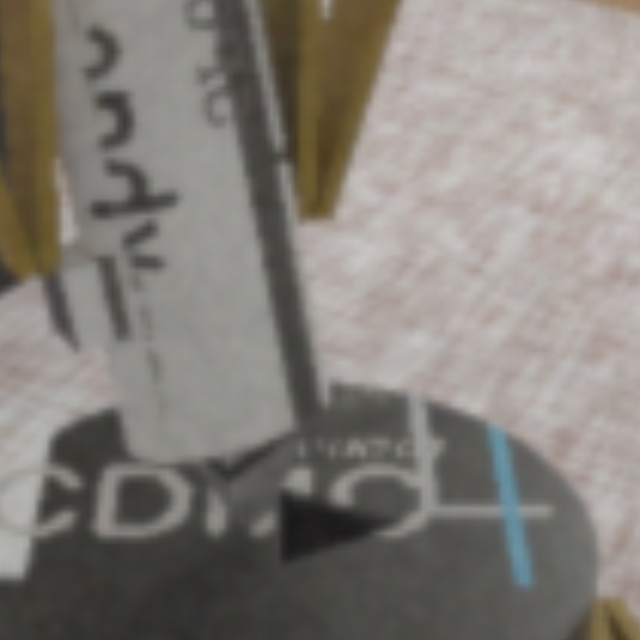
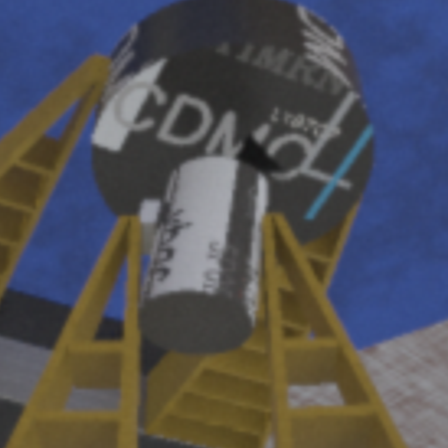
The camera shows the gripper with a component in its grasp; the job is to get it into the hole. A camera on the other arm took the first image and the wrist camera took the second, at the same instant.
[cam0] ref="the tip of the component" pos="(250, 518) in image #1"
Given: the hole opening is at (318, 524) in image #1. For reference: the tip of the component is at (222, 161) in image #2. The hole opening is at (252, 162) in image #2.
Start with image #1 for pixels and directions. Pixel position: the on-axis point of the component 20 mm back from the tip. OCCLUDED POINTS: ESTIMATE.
(198, 270)
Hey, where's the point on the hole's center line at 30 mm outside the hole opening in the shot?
(322, 155)
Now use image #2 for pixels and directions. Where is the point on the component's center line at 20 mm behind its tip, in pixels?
(211, 227)
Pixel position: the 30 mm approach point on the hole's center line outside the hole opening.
(262, 293)
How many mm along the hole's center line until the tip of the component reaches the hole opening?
1.1 mm
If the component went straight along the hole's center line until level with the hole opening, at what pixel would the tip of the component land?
(222, 156)
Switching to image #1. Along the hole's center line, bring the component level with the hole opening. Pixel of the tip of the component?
(250, 530)
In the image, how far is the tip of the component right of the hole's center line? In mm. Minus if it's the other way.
-5.1
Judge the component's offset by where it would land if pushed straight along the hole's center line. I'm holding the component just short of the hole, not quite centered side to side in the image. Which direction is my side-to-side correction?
Rightward.
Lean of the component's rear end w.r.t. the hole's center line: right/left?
Left
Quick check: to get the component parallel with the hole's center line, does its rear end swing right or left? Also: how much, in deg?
10.4° right
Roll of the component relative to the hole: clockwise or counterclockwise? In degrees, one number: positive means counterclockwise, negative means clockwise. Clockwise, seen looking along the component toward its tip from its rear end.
24.7
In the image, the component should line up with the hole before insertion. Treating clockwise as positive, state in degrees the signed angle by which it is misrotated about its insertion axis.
-24.7°
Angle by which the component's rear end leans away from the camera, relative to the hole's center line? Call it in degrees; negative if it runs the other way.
6.2
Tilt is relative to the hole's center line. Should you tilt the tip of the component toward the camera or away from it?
away
